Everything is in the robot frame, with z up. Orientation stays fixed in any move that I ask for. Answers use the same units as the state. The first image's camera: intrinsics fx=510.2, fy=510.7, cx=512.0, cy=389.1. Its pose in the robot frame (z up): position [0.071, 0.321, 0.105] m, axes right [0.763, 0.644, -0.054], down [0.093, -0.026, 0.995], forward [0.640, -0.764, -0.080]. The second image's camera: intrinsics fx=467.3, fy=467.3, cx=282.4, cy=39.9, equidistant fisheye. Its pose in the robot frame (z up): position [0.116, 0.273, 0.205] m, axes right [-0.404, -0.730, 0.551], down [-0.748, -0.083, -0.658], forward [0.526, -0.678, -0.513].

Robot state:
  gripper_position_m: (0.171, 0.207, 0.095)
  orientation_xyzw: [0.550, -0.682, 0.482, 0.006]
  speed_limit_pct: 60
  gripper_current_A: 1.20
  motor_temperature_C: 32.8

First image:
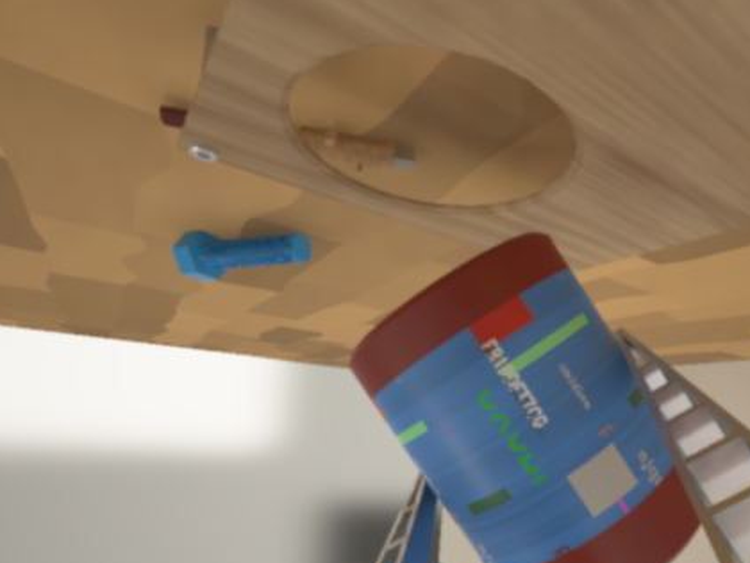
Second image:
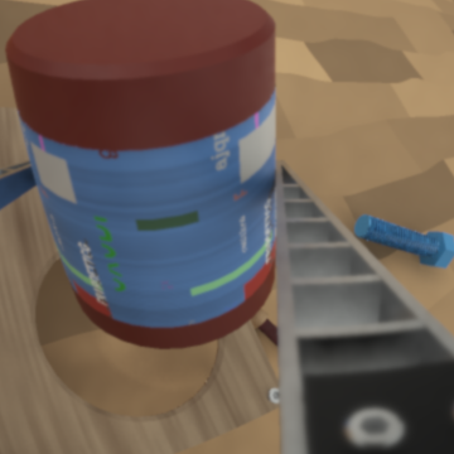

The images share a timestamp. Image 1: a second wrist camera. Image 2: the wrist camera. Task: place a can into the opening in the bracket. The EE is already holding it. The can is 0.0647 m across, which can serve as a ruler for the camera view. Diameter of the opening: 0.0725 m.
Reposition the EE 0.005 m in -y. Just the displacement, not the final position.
(0.000, -0.005, 0.000)
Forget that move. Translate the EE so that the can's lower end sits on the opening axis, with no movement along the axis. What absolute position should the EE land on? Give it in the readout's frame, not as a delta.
(0.162, 0.212, 0.095)
